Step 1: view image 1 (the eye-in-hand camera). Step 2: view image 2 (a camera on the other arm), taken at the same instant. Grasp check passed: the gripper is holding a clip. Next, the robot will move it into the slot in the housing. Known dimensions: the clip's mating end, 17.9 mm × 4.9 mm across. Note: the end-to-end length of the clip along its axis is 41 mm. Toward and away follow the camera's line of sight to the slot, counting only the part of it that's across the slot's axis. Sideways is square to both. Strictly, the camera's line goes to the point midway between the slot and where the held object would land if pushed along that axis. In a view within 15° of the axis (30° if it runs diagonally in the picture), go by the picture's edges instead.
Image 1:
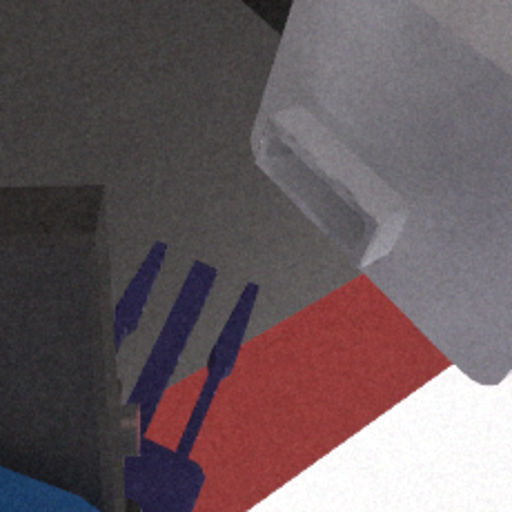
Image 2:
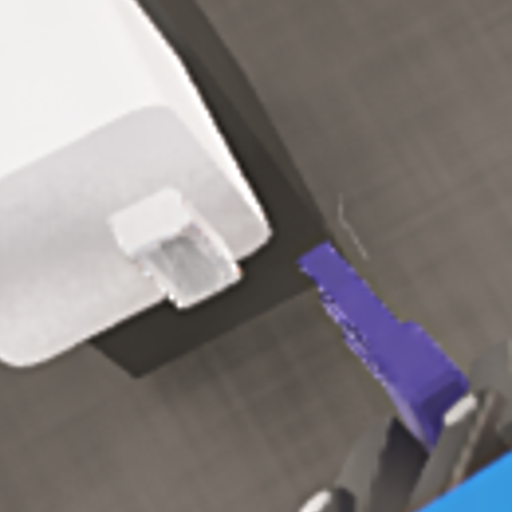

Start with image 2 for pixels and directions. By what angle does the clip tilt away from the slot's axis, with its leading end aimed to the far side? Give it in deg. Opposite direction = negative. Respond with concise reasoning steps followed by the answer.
If it were straight, the clip would be seen about 67° from end-on
It's seen about 36° from end-on
Its tail end leans 67 - 36 = 31° to the near side, so its leading end points to the far side
Answer: 31

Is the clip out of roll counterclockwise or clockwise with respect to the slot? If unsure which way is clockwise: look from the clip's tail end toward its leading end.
Clockwise

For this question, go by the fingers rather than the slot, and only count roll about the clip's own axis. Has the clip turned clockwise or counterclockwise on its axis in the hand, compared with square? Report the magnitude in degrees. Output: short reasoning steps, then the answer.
Across its leading end, its midline runs from (322, 302) to (352, 283)
Square in the fingers, that would run from (326, 306) to (348, 279)
So it's rolled about 21° clockwise
Answer: 21° clockwise

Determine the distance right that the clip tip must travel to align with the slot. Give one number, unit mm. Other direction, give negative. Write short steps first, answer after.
Leading end at (337, 292), slot at (187, 267)
Gap along the axis ≈ 11.3 mm
Pushed straight in, it lands at (300, 225)
Its miss has a component of 119.8 px right
Scale that way ≈ 7.29 px/mm
Offset = 119.8 / 7.29 = 16.4 mm
Answer: -16.4

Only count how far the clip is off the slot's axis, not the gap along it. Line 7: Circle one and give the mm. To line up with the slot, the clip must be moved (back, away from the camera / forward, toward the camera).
Forward, toward the camera, 3.2 mm

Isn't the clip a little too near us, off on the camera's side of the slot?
No
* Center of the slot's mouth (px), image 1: (312, 191)
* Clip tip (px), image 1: (205, 271)
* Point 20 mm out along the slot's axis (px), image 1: (200, 245)
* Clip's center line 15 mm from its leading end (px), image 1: (163, 359)
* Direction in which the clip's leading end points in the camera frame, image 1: [0.39, -0.67, 0.63]
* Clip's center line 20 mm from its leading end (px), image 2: (397, 362)
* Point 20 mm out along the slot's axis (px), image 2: (252, 390)
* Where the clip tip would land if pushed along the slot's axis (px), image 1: (262, 242)

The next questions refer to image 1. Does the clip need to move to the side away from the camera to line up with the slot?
No

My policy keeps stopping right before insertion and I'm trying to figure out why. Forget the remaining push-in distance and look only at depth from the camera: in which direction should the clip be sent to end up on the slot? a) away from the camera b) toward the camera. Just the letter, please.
b

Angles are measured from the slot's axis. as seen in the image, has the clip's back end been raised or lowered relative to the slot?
it's been lowered.

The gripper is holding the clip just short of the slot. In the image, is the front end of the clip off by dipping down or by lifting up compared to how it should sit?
up
